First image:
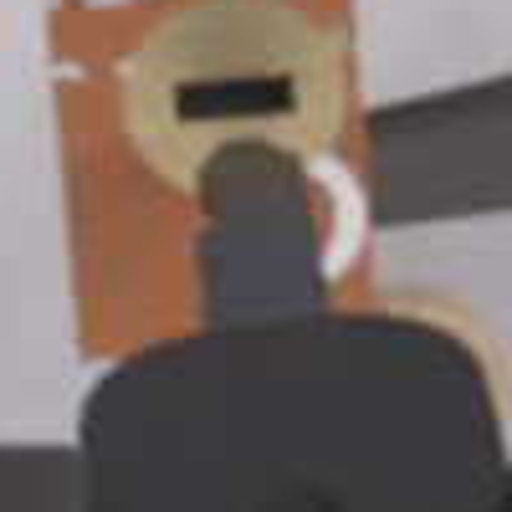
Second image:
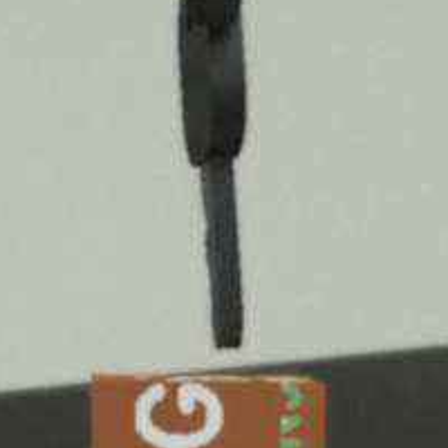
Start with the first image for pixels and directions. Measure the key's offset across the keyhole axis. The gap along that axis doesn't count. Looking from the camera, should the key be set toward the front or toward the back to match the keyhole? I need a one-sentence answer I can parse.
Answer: It should be set toward the front.

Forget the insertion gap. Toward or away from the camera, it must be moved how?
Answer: Toward the camera

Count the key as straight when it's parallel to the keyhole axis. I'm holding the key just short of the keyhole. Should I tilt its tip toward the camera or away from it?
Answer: Away from the camera.

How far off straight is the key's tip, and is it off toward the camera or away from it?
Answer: 4.5°, toward the camera
